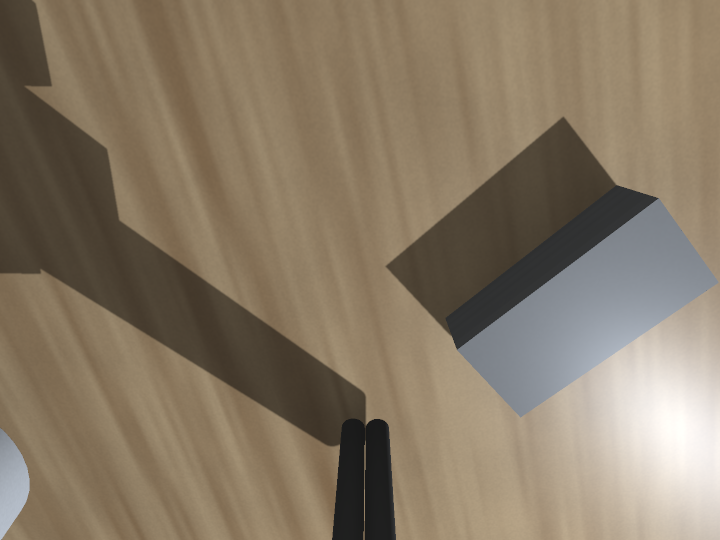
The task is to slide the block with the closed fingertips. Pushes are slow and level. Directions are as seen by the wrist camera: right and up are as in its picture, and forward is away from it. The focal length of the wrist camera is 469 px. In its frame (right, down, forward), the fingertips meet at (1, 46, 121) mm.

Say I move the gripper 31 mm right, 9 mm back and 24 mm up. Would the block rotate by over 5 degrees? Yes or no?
No
